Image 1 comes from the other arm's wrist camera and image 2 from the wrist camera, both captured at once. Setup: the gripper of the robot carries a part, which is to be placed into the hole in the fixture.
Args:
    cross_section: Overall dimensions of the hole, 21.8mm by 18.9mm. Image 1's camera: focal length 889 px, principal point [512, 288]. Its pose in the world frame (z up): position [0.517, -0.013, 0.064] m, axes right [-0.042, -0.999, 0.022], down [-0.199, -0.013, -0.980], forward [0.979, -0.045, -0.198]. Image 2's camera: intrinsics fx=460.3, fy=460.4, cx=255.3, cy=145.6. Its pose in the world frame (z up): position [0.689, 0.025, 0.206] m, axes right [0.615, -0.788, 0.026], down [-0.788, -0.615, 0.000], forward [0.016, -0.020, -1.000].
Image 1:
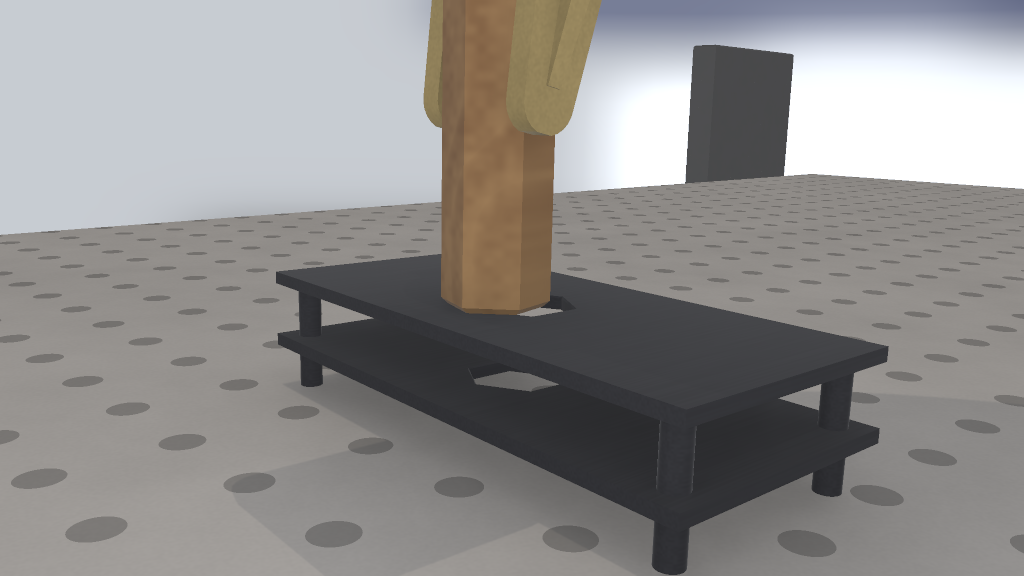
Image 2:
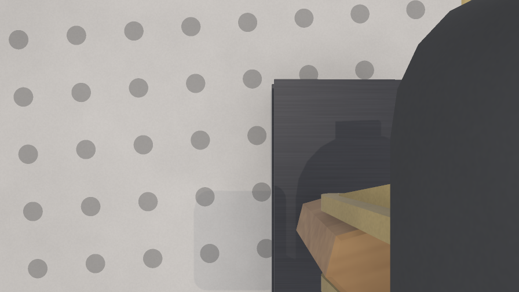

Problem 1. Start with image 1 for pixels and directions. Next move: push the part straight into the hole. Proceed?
No. Twist the part 16° clockwise, as seen from its tail end. Move the part 0.51 cm right and 0.25 cm to the far side. Then slide it straight in.
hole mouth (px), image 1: [521, 303]
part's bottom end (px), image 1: [495, 304]
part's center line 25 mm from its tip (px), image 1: [497, 174]
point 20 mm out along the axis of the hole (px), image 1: [523, 201]
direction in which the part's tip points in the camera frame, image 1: [-0.02, 0.98, 0.20]
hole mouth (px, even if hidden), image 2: [335, 225]
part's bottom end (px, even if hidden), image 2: [321, 222]
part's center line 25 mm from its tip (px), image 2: [334, 234]
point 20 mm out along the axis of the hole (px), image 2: [347, 235]
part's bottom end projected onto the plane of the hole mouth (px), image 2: [321, 222]
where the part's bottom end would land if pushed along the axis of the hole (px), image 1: [495, 305]

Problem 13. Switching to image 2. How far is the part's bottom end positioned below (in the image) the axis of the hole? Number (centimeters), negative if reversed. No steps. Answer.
-0.14

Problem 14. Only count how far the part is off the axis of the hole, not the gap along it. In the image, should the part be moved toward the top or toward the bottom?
Bottom
